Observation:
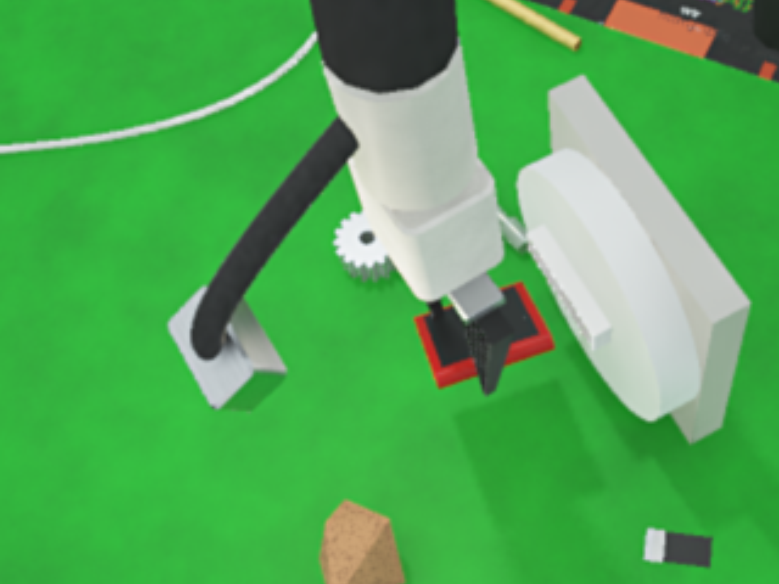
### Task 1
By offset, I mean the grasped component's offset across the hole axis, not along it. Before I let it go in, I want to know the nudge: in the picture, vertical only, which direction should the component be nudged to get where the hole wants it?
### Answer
Up

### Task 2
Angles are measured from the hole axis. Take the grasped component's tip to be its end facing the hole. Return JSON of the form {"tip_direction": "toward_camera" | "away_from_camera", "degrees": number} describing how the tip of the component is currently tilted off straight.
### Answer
{"tip_direction": "toward_camera", "degrees": 4}

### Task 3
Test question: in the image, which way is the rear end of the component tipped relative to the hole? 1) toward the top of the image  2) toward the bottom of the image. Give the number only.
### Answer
1
